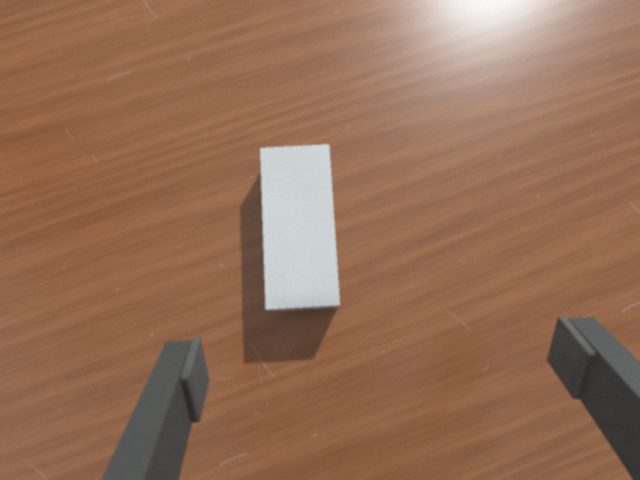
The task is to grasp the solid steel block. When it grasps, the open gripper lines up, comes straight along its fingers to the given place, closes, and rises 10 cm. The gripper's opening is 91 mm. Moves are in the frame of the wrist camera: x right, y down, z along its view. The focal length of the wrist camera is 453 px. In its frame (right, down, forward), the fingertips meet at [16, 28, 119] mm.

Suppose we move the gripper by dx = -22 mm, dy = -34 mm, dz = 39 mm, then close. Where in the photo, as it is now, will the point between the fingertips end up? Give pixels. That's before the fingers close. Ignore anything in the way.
[300, 223]

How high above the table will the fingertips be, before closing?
12 mm

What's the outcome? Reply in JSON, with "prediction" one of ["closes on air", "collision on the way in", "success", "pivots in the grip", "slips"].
{"prediction": "success"}
